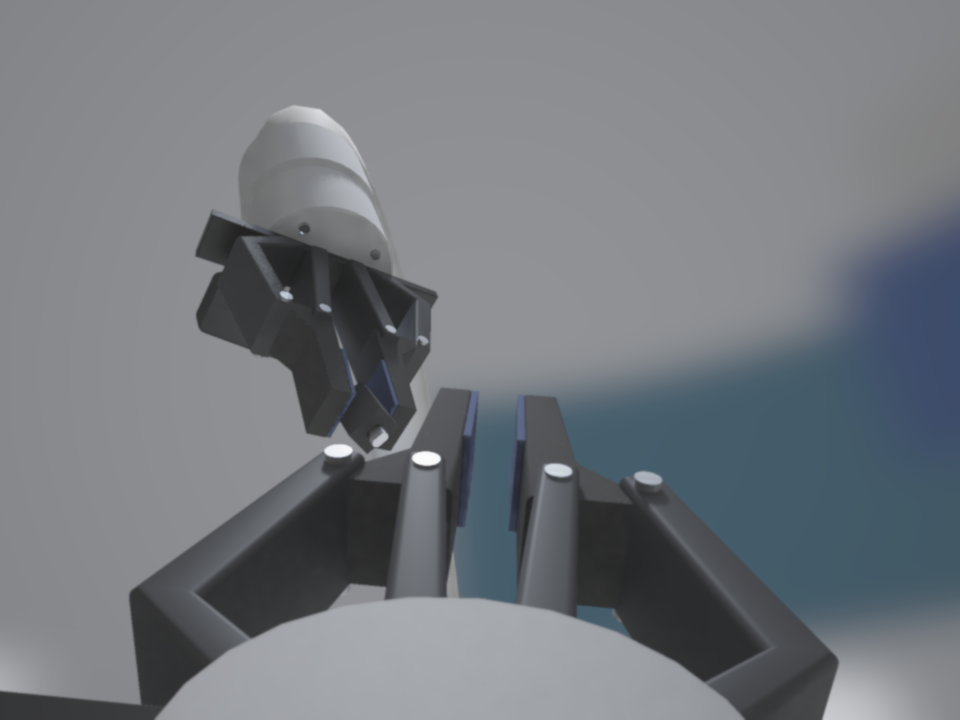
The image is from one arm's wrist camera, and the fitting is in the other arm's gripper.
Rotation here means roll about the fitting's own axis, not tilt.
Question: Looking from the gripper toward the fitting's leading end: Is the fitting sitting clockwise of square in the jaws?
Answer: no
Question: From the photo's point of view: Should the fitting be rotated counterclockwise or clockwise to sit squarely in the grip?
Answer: counterclockwise
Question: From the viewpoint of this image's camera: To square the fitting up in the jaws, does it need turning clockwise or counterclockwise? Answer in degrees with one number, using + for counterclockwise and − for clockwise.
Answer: +30
